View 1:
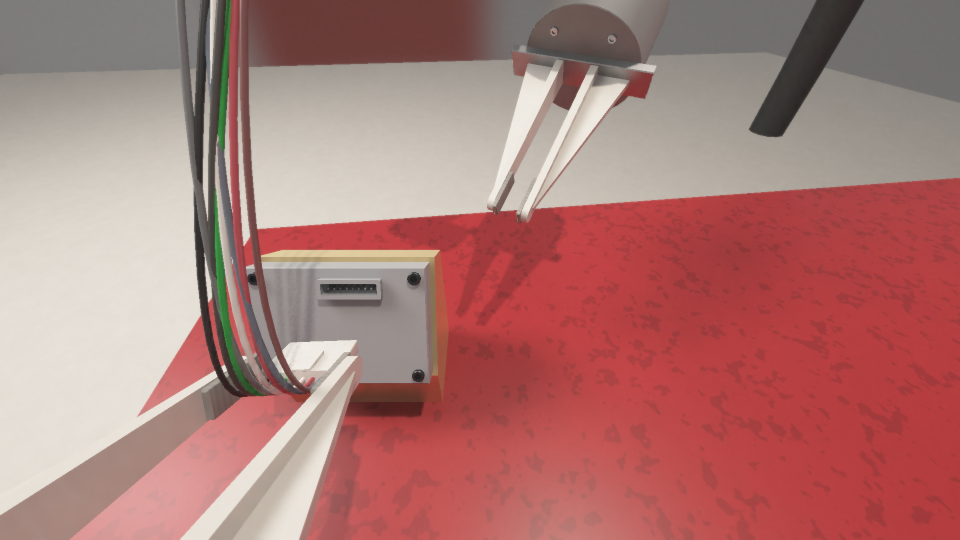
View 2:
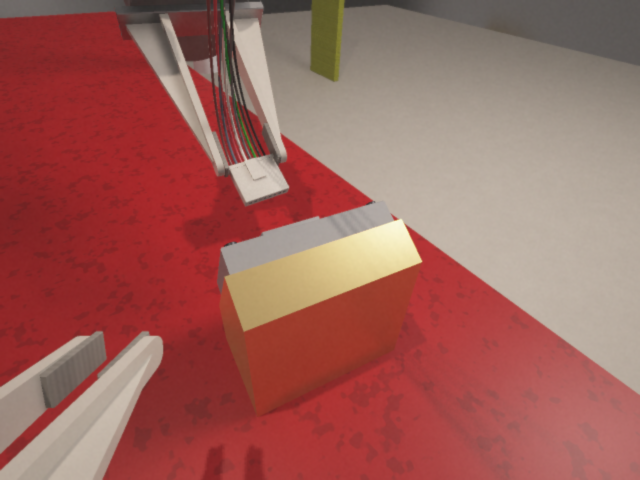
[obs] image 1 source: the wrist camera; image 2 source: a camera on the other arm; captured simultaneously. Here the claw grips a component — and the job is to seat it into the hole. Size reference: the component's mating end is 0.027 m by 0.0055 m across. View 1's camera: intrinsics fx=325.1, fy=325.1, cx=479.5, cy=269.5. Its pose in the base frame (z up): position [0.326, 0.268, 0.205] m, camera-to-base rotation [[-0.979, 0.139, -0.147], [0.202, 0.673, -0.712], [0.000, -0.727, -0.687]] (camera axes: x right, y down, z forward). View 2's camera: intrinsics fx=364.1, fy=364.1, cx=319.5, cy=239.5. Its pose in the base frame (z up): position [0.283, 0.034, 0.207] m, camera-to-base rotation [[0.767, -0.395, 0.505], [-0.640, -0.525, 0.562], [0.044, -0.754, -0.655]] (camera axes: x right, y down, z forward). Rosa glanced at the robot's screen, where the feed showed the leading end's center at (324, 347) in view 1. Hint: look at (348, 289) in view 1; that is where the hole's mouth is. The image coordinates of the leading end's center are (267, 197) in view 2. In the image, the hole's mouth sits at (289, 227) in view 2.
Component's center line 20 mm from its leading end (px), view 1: (303, 373)
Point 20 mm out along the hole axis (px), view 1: (329, 302)
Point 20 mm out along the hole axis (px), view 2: (275, 193)
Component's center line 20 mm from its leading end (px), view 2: (252, 168)
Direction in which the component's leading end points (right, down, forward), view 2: [0.46, 0.86, -0.21]
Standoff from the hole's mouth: 26.2 mm
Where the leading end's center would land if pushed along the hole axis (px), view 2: (284, 238)
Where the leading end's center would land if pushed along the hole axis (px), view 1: (349, 323)
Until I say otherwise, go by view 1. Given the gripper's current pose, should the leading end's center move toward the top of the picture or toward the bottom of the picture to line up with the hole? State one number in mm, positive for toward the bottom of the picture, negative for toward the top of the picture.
-17.2
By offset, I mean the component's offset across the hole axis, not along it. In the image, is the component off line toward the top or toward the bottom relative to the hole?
Toward the bottom
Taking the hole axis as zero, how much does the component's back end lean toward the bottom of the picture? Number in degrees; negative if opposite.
+2
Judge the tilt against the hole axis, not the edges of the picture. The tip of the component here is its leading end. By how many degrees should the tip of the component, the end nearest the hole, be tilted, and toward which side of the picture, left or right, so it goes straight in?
5° to the right
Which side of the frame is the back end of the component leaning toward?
Right
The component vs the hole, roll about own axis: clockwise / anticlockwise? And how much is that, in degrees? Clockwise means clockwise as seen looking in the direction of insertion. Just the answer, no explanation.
0°
